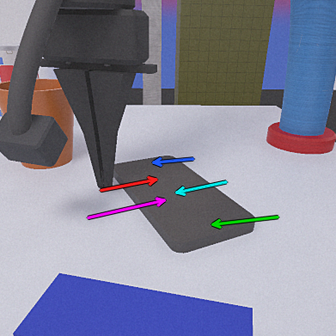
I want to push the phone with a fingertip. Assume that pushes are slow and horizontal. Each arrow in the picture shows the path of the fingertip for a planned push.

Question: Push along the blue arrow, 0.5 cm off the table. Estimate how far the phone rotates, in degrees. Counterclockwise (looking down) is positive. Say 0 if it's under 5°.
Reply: 15

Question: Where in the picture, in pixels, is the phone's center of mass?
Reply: (173, 192)

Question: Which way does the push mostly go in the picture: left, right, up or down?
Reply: left

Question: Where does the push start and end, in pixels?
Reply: From (192, 158) to (153, 162)
